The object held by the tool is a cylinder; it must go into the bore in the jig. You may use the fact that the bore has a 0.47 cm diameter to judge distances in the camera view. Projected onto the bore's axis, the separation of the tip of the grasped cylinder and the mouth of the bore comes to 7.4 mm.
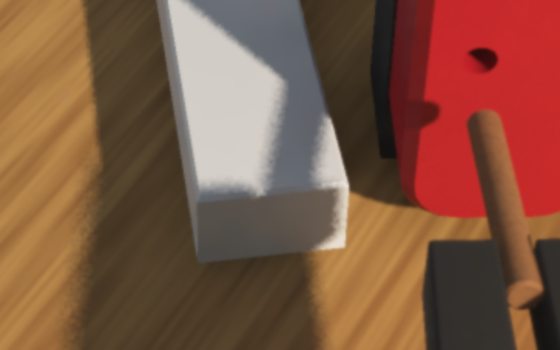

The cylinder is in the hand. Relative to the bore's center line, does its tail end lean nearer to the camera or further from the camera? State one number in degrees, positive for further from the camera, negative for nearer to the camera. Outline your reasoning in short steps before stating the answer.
Tip at (483, 121)
30 mm back along its center line: (522, 287)
If it were straight, that would be at (520, 312)
The difference has a component of 21.8 px nearer to the camera
At about 5.63 px/mm, that's 21.8 / 5.63 = 3.9 mm
Its tail end leans asin(3.9 / 30) = 7° that way, so its tip points further from the camera
Final answer: -7
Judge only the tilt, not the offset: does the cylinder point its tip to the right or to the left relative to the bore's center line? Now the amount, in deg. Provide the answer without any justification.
left, 1°
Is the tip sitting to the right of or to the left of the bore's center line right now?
left
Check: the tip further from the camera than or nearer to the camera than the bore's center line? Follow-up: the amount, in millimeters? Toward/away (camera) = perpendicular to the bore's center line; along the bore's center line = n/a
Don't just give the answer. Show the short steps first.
Tip at (483, 121), bore at (479, 60)
Gap along the axis ≈ 7.4 mm
Pushed straight in, it lands at (475, 81)
Its miss has a component of 18.9 px further from the camera
Scale that way ≈ 5.57 px/mm
Offset = 18.9 / 5.57 = 3.4 mm
Final answer: further, 3.4 mm
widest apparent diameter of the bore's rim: 37 px
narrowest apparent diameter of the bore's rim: 26 px
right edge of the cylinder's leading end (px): (500, 118)
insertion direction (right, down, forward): [-0.02, -0.65, 0.76]
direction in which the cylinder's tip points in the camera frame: [-0.01, -0.54, 0.84]
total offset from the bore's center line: 3.6 mm
